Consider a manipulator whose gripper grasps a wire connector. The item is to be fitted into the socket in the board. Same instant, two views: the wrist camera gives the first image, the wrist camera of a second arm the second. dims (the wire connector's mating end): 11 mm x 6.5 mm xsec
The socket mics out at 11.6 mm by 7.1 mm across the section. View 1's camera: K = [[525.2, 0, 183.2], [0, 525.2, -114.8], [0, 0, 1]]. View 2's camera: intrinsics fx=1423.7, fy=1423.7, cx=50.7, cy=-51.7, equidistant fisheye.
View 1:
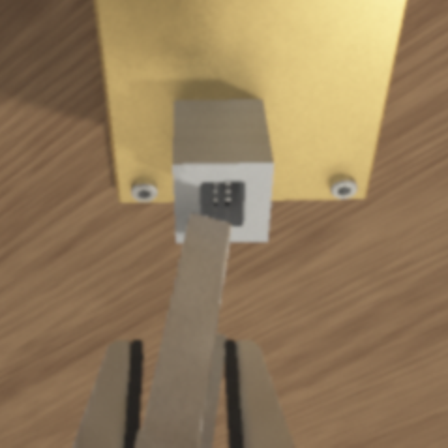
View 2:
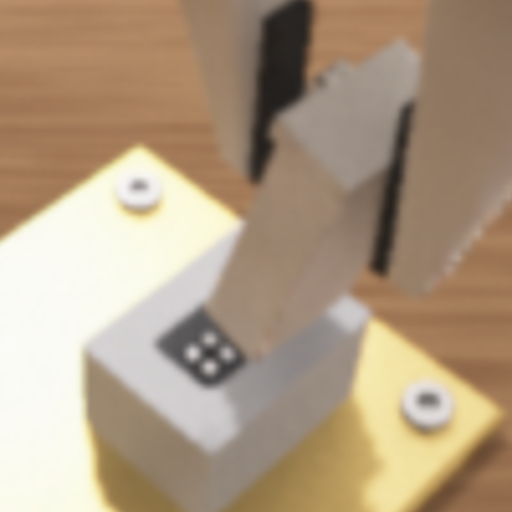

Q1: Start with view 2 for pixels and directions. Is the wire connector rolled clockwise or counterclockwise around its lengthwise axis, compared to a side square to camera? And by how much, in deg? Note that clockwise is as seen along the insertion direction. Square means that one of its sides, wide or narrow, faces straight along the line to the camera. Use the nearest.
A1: Clockwise, 23.2°

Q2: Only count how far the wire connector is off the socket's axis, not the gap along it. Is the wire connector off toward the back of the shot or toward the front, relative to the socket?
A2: Toward the back

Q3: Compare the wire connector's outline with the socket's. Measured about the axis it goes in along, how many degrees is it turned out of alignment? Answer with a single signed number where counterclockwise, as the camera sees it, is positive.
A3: -4.2 degrees

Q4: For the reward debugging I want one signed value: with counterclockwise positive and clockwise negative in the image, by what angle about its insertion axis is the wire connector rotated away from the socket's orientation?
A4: -4.2°

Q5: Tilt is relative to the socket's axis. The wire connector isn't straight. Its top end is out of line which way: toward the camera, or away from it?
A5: toward

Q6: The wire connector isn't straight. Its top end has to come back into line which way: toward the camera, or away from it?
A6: away

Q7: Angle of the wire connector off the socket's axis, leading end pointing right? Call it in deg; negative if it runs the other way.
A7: -10.8
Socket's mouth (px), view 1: (222, 205)
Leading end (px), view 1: (208, 237)
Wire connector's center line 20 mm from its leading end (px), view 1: (177, 406)
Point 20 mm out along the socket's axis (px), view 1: (233, 365)
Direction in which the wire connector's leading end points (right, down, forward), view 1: [0.23, -0.44, 0.87]
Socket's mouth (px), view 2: (227, 329)
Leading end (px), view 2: (275, 302)
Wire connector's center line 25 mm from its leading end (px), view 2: (368, 127)
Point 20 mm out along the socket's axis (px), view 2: (242, 165)
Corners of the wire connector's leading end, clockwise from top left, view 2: (200, 307), (297, 242), (348, 297), (252, 365)
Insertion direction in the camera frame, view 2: [0.03, 0.79, 0.61]
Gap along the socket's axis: 3.1 mm
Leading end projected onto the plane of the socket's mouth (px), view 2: (272, 325)
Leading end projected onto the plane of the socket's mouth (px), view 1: (207, 216)
